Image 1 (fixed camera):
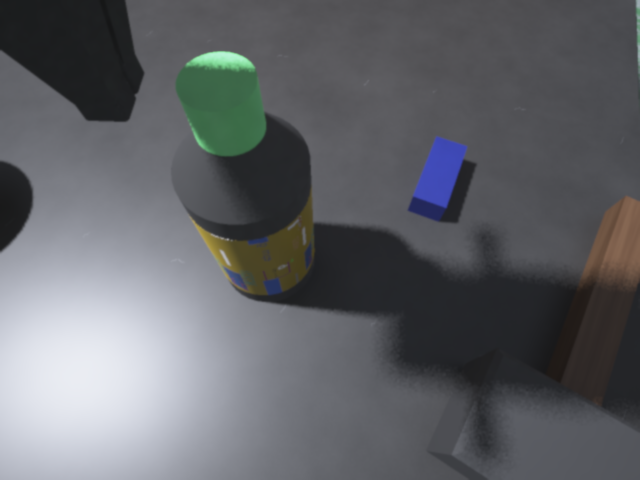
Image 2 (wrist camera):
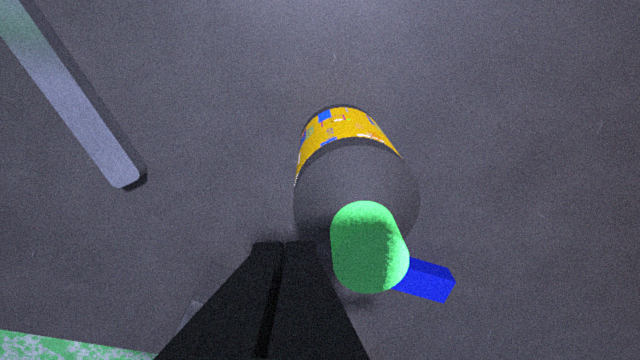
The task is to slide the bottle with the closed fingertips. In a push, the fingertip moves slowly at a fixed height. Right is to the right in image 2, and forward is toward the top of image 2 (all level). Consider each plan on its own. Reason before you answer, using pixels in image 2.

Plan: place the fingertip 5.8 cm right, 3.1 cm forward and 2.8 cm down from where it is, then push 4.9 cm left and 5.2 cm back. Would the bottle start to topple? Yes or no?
Center of mass: (348, 174)
Path: (461, 131) to (315, 263)
The push is 14.8 cm up, and the edge of the base is 3.1 cm past the center of mass.
Tipping takes table friction over about 0.2, and most tables have more.
Answer: Yes

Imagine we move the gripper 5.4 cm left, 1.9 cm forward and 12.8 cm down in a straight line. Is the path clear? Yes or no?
Path of the gripper's tip: (285, 257) to (209, 110)
Height above the table: 17.6 cm to 4.8 cm
Nothing is in the way.
Answer: Yes
